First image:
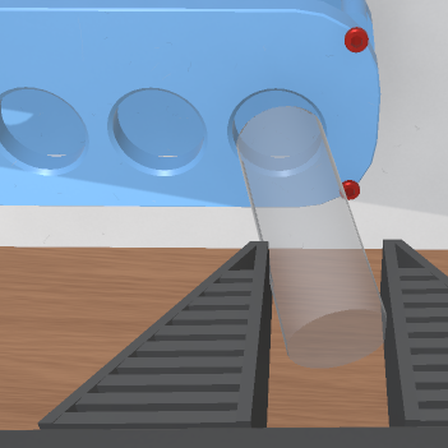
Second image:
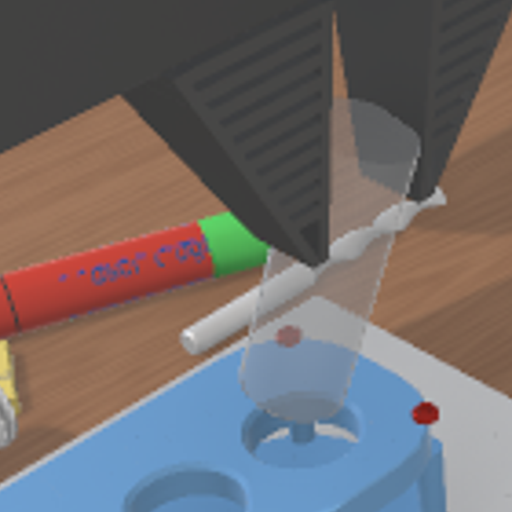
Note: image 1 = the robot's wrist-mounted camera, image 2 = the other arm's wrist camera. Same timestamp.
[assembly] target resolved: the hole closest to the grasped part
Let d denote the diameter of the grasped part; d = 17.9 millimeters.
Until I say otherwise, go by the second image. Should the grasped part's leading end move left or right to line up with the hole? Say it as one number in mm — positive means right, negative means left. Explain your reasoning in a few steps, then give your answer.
Tip at (291, 390), hole at (303, 428)
Gap along the axis ≈ 6.1 mm
Pushed straight in, it lands at (295, 419)
Its miss has a component of 6.8 px left
Scale that way ≈ 5.94 px/mm
Offset = 6.8 / 5.94 = 1.1 mm
So: 1.1
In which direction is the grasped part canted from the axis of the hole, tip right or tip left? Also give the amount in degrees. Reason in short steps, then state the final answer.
Tip at (291, 390)
30 mm back along its center line: (332, 239)
If it were straight, that would be at (268, 234)
The difference has a component of 62.1 px right
At about 6.48 px/mm, that's 62.1 / 6.48 = 9.6 mm
Its rear end leans asin(9.6 / 30) = 19° that way, so its tip points left
So: Left, 19 degrees
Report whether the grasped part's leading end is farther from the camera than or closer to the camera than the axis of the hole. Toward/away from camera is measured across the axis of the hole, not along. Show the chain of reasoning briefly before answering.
The second image: tip at (291, 390), hole at (303, 428)
The first image: tip at (279, 137), hole at (277, 134)
Let g be the gap along the axis, d the offset away from the second image's camera, and s the offset to the right in the second image
s ≈ -1.1 mm
In the second image it looks 6.5 mm out along the axis: 0.79 g + 0.62 d = 6.5
In the first image it looks 0.6 mm out along the axis: 0.5 g - 0.73 d + 0.46 s = 0.6
Solving: g = 6.1 mm, d = 2.7 mm
So: Farther
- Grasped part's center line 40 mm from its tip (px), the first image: (325, 295)
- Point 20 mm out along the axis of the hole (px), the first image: (273, 188)
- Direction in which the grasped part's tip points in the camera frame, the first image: [-0.22, -0.81, 0.54]
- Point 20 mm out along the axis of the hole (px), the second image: (289, 330)
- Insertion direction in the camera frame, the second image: [0.04, 0.71, 0.70]
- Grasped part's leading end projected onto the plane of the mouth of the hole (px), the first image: (280, 122)
